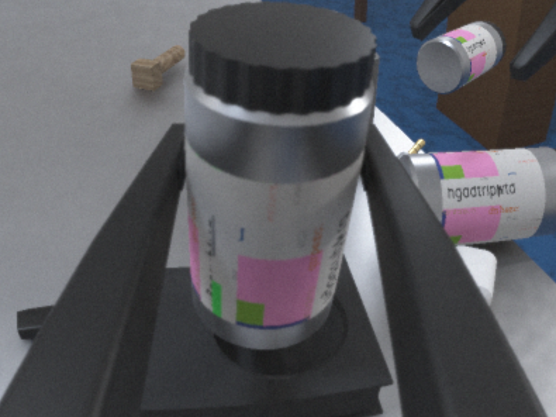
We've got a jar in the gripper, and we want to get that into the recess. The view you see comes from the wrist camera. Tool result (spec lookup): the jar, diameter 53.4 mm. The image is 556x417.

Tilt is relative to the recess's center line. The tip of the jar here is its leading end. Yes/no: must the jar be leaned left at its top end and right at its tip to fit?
yes
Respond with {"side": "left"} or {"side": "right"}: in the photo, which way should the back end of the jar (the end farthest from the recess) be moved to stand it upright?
{"side": "left"}
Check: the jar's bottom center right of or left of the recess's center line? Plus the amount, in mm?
6 mm left
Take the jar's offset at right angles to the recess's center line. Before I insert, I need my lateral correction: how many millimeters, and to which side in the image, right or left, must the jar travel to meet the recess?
6 mm, right
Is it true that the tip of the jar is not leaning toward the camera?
Yes
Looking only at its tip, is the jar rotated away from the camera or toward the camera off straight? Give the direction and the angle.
Away from the camera, 2.8°
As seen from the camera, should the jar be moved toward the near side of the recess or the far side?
far
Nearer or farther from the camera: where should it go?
farther
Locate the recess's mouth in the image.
(278, 321)
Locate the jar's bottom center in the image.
(262, 296)
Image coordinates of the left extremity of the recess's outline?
(212, 320)
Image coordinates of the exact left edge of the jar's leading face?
(198, 291)
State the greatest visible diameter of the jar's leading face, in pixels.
128
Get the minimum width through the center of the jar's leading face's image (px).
95
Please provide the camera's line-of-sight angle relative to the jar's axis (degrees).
39.6
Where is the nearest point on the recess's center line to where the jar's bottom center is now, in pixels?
(279, 289)
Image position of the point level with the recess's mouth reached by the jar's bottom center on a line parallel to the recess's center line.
(262, 327)
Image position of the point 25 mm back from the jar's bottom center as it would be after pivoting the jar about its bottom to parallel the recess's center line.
(261, 249)
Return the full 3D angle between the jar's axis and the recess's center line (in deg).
4.3
